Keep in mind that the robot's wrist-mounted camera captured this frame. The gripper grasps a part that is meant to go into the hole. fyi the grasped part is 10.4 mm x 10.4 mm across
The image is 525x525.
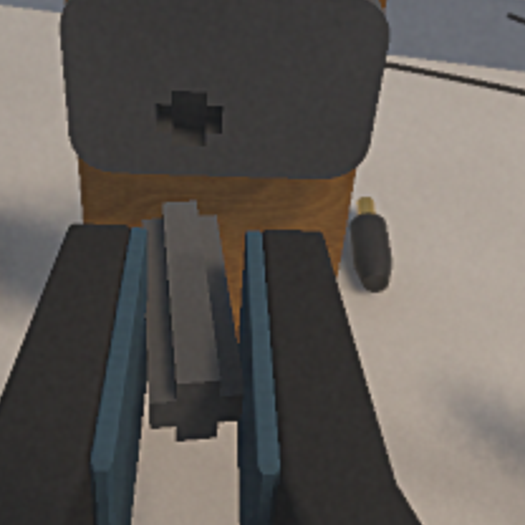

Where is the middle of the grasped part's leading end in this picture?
(179, 229)
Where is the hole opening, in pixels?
(188, 119)
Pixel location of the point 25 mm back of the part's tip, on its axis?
(195, 391)
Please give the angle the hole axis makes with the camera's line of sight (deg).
36°
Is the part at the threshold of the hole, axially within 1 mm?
no
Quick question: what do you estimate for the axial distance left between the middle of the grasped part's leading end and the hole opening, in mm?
28.1 mm
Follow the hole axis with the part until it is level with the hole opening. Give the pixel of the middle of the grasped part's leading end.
(187, 113)
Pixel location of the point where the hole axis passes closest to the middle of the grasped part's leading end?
(180, 236)
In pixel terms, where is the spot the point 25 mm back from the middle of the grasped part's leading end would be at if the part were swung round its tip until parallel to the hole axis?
(166, 392)
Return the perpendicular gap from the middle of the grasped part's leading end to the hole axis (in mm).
1.4 mm
